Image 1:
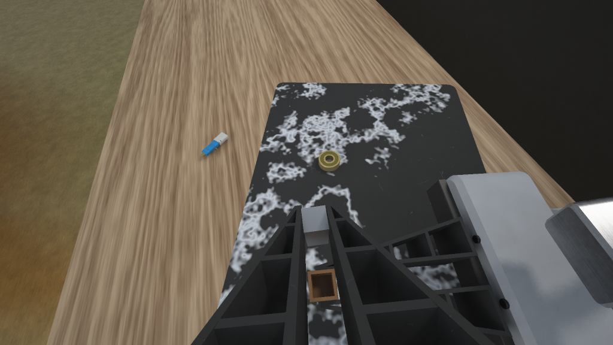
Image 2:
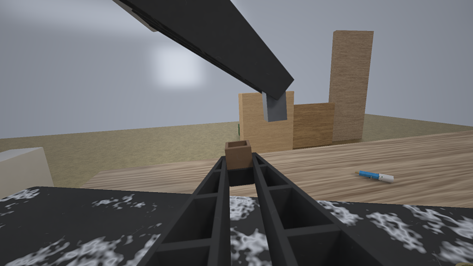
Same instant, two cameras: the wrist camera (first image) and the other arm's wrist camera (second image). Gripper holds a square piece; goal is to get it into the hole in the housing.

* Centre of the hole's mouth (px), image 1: (322, 284)
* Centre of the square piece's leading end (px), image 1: (316, 234)
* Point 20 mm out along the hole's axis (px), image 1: (322, 282)
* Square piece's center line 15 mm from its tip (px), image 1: (315, 226)
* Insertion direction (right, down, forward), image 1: [0.06, 0.48, 0.87]
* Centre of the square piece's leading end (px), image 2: (275, 119)
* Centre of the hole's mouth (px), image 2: (237, 143)
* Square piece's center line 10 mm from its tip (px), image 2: (273, 102)
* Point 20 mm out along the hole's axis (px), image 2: (233, 110)
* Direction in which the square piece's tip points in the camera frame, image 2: [0.11, 0.97, 0.21]
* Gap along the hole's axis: 12.0 mm
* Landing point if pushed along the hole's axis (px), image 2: (276, 139)
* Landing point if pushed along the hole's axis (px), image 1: (317, 239)
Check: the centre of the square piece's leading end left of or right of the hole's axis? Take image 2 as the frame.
Right
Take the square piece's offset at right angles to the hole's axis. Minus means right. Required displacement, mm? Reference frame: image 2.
23.7 mm
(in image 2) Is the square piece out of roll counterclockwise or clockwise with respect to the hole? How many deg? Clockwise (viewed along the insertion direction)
2.1 degrees counterclockwise
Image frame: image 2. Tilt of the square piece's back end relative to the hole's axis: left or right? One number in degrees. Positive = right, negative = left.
0.0
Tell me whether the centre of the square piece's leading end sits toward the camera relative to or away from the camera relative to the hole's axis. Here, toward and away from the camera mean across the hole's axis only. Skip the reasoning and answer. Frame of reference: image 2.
Away
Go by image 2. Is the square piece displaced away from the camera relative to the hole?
Yes
